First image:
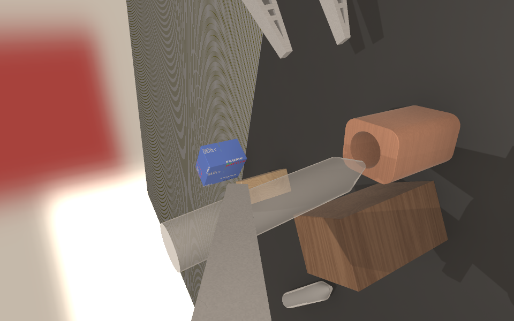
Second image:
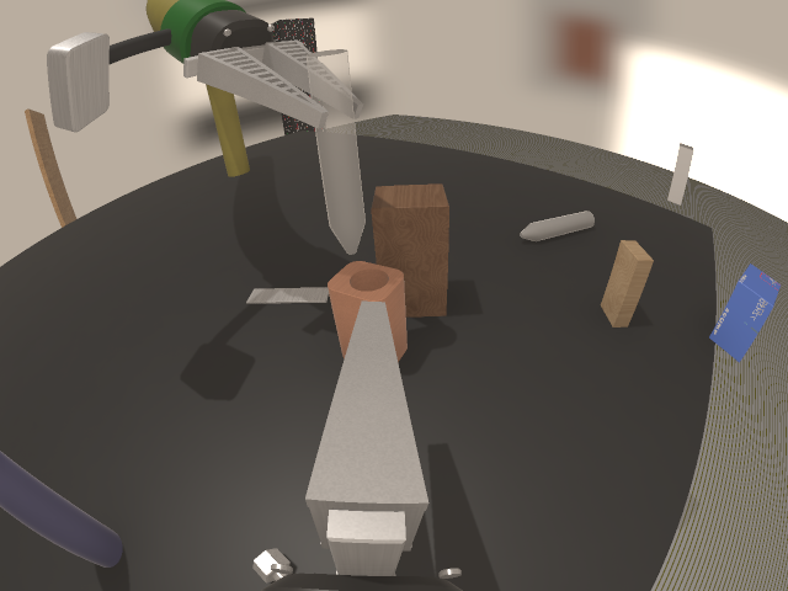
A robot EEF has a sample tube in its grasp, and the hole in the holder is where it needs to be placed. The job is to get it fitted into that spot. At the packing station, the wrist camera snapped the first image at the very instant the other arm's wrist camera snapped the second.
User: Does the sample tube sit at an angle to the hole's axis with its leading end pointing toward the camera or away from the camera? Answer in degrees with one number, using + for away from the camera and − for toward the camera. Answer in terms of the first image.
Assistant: 1
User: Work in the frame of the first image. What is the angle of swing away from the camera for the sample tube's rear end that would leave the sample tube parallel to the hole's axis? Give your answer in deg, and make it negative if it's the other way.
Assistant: 1
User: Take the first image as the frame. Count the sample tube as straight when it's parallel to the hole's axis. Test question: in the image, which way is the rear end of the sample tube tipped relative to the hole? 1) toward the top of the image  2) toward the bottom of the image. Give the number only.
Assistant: 2
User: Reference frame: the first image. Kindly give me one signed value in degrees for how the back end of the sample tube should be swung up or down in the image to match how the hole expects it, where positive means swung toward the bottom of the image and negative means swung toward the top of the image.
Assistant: -4°
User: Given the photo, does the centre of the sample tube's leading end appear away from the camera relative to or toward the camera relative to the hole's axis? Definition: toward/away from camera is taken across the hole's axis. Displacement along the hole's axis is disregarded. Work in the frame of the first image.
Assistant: toward
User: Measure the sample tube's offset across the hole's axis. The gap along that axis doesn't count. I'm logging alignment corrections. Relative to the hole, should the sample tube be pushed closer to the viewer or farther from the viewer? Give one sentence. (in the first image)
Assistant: It should be pushed farther from the viewer.
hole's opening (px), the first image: (364, 150)
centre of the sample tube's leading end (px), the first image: (362, 165)
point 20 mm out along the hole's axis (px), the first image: (342, 156)
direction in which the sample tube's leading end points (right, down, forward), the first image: [0.83, -0.28, 0.48]
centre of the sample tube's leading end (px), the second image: (351, 252)
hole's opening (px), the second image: (369, 279)
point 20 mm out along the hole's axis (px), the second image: (365, 251)
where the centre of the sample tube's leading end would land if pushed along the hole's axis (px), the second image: (354, 273)
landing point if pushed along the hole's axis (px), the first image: (379, 159)
